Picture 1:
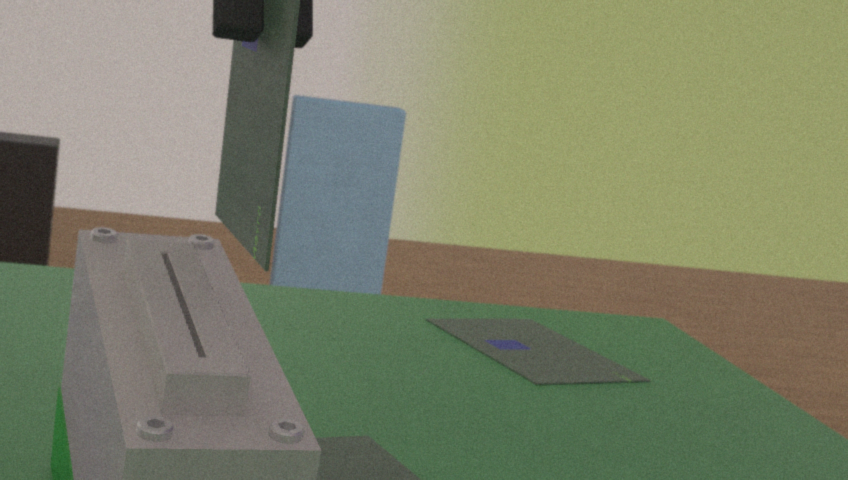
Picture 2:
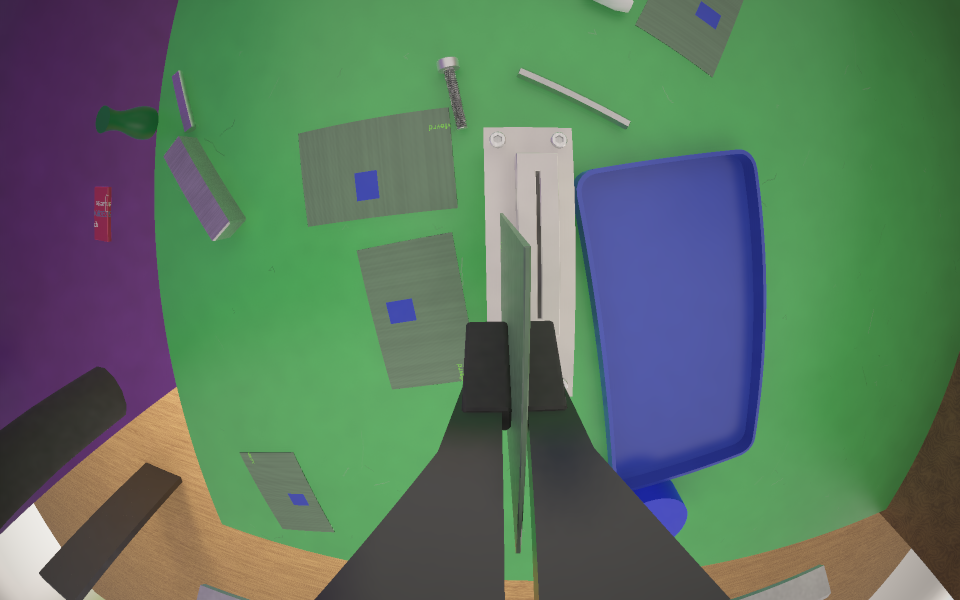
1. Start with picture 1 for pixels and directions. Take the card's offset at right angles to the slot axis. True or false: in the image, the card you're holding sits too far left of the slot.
False
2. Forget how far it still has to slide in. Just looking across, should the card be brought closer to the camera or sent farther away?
closer
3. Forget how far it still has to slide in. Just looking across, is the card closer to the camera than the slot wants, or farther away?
farther away
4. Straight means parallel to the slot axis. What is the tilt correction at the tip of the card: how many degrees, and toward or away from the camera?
7.3° away from the camera
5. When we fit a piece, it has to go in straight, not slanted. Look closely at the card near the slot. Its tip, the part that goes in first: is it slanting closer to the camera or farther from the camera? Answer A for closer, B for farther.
A
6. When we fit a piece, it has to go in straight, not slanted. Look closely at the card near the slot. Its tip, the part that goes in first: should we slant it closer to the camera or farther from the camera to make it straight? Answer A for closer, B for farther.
B
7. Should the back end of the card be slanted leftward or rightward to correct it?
It should be slanted rightward.
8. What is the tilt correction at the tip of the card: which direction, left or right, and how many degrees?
Left, 2.2°
